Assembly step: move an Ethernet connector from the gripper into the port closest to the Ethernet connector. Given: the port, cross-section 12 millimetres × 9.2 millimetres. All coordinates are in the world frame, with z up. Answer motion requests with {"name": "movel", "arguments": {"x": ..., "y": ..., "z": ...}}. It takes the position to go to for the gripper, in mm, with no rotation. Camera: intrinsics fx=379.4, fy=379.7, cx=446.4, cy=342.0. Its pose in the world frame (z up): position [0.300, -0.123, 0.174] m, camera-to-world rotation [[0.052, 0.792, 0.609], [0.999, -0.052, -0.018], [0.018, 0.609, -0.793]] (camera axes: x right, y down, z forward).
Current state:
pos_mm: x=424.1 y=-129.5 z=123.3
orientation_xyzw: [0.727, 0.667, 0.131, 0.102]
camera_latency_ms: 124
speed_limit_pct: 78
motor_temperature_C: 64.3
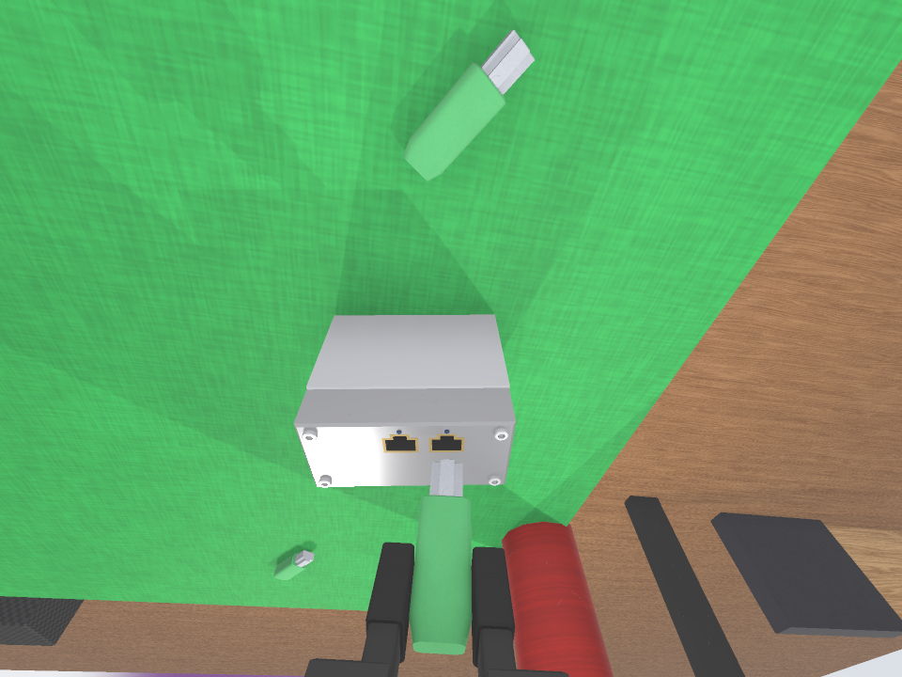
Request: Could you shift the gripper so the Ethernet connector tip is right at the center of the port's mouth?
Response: {"name": "movel", "arguments": {"x": 424.2, "y": -129.5, "z": 112.6}}

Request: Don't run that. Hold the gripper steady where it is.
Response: {"name": "movel", "arguments": {"x": 424.1, "y": -129.5, "z": 123.3}}
